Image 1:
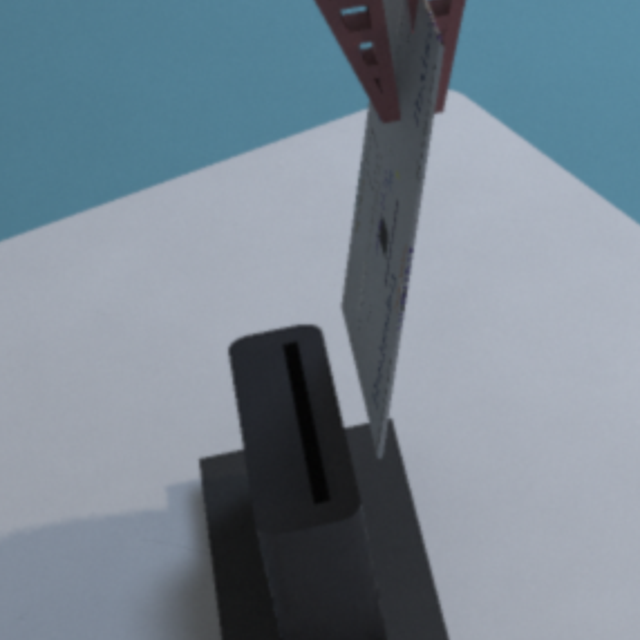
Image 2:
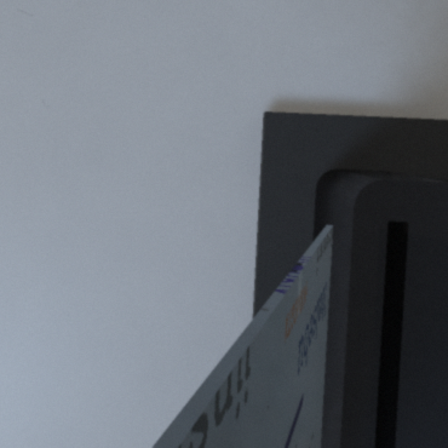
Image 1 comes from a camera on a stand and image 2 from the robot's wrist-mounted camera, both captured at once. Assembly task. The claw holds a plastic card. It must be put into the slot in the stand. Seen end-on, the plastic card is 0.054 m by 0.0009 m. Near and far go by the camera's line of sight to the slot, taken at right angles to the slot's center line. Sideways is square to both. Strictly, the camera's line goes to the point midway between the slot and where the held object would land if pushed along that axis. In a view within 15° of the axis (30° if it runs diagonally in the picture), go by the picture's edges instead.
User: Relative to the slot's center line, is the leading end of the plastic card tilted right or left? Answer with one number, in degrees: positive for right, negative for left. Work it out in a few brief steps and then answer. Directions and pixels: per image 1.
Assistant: Leading end at (360, 379)
50 mm back along its center line: (392, 156)
If it were straight, that would be at (320, 161)
The difference has a component of 71.5 px right
At about 5.4 px/mm, that's 71.5 / 5.4 = 13.2 mm
Its rear end leans asin(13.2 / 50) = 15° that way, so its leading end points left
Final answer: -15
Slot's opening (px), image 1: (305, 418)
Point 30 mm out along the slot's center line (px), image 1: (279, 293)
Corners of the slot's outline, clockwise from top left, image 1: (282, 344), (297, 340), (330, 501), (313, 505)
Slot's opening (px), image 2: (387, 395)
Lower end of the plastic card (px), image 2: (320, 403)
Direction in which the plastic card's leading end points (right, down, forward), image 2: [0.33, -0.01, 0.94]
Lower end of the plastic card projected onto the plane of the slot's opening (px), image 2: (312, 384)
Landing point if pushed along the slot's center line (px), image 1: (365, 408)
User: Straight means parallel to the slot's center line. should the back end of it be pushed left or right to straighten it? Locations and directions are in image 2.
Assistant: right
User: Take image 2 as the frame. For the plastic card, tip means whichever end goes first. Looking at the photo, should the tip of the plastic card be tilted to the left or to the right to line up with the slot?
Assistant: To the left.
